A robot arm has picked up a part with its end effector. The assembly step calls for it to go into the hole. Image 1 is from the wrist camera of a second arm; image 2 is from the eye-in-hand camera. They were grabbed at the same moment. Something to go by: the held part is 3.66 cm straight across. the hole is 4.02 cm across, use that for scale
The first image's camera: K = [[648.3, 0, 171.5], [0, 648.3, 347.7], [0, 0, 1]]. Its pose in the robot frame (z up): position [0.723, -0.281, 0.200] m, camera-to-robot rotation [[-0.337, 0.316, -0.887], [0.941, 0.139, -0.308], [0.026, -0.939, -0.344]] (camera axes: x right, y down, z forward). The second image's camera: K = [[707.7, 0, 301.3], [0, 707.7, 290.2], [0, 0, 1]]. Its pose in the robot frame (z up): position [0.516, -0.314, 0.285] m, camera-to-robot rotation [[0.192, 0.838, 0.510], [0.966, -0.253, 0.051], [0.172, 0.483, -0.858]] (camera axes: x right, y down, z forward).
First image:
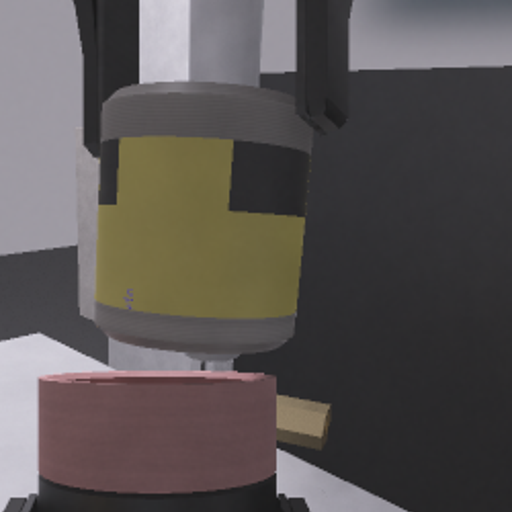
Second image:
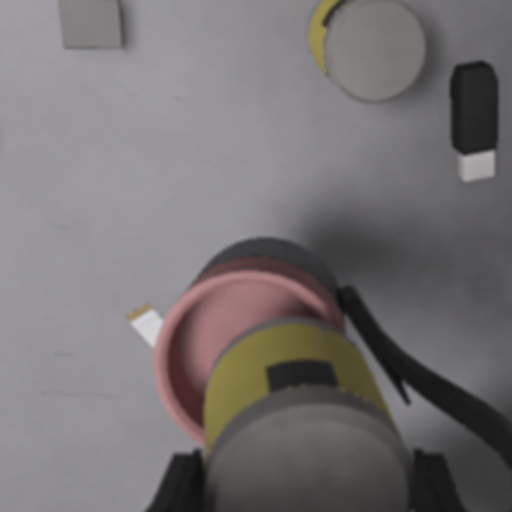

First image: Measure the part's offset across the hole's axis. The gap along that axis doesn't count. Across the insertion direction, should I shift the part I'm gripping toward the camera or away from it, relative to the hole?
I should shift it away from the camera.

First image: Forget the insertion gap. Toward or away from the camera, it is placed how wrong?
Too much toward the camera

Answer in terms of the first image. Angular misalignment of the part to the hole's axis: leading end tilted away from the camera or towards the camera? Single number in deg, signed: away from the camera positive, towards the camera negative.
10

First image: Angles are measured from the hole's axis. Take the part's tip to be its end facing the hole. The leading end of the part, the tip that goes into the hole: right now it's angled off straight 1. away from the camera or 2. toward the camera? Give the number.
1

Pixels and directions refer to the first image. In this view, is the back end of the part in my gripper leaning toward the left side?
No

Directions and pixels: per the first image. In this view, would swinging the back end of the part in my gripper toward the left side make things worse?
No

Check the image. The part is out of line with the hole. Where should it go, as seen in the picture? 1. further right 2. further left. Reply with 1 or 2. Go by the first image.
2

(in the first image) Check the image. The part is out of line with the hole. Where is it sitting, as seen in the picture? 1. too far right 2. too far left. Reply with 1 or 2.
1
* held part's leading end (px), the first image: x=192, y=336
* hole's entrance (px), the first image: x=157, y=376
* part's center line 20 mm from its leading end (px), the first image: x=200, y=226
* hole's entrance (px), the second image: x=251, y=368
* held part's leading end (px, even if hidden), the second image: x=288, y=389
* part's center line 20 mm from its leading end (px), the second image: x=298, y=438
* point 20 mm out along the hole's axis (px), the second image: x=241, y=401
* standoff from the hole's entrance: 7.8 mm
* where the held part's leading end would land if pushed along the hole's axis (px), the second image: x=290, y=376
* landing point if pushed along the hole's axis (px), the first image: x=192, y=378
